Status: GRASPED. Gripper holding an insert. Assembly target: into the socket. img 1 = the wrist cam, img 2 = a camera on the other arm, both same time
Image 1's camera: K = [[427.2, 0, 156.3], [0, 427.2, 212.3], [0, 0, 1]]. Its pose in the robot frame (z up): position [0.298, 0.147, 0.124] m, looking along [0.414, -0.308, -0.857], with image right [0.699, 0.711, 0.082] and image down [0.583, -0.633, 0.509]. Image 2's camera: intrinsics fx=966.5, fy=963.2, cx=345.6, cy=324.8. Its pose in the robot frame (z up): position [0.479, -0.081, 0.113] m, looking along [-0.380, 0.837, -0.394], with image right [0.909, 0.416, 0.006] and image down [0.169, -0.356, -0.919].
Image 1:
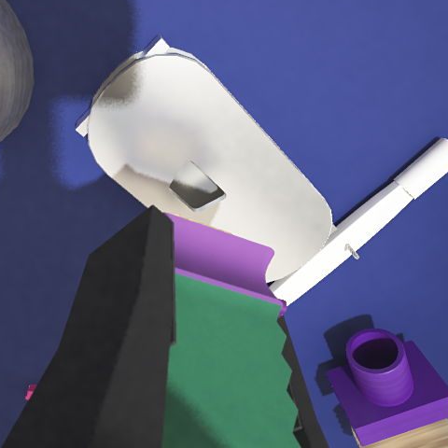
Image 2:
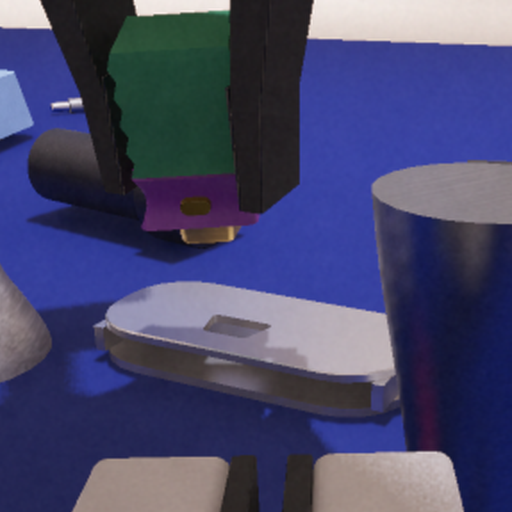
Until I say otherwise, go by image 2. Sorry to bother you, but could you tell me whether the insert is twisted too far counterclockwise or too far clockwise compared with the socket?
Counterclockwise
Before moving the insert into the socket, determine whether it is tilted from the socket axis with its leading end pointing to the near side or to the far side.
Far side
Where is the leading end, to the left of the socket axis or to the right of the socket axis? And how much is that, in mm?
Left, 4.7 mm
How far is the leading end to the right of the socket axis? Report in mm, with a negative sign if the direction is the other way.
-4.7
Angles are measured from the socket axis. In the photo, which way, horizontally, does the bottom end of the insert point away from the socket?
Right
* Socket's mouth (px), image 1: (195, 189)
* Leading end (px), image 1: (194, 236)
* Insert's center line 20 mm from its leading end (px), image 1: (193, 305)
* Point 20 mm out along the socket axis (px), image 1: (207, 225)
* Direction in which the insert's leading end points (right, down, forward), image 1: [0.08, -0.69, 0.72]
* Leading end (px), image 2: (210, 231)
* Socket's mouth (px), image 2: (233, 326)
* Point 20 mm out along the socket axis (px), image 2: (230, 255)
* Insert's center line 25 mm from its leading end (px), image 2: (195, 143)
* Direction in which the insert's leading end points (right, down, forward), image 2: [0.06, 0.78, 0.62]
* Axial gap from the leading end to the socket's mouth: 26.5 mm
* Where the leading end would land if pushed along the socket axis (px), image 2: (215, 327)
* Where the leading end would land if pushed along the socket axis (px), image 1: (180, 186)
